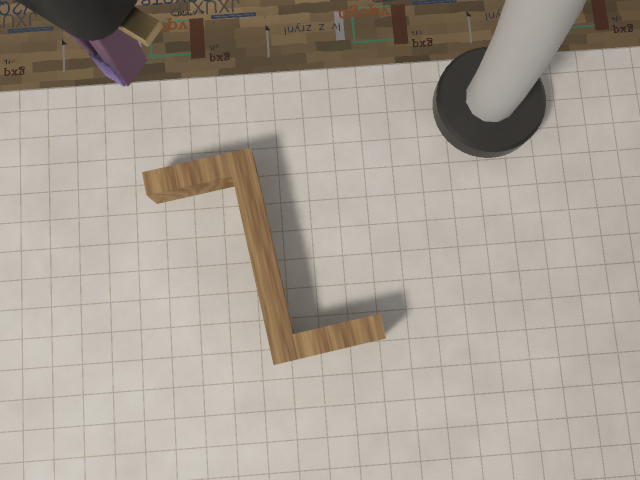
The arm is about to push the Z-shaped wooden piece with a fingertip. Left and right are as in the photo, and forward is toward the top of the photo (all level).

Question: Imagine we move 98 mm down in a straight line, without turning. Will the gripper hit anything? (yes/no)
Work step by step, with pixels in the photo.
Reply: Path of the gripper's tip: [125, 65] to [163, 118]
Height above the table: 136 mm to 38 mm
Nothing is in the way.
Answer: no
